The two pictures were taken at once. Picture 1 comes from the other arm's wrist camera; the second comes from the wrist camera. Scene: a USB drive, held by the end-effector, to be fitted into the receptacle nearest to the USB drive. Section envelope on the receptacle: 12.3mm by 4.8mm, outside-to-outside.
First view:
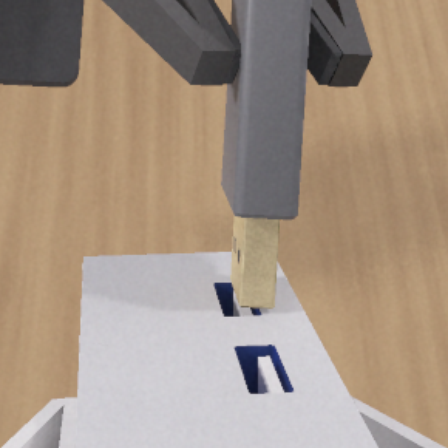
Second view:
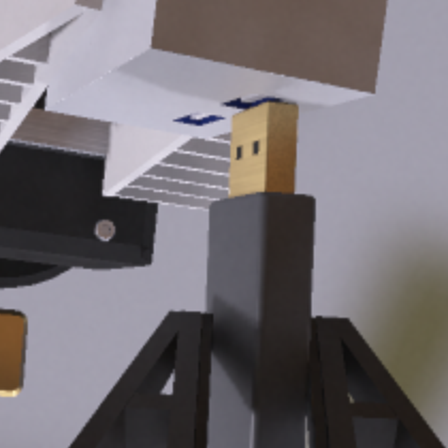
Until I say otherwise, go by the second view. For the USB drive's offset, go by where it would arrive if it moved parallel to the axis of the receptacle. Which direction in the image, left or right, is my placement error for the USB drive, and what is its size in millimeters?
Right, 1.8 mm

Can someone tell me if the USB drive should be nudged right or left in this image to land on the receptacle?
It should be nudged left.

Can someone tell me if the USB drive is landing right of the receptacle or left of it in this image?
It's landing right of it.

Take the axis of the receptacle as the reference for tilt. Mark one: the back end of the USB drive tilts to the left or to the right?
right

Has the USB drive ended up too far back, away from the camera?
Yes

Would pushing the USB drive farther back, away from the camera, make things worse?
Yes
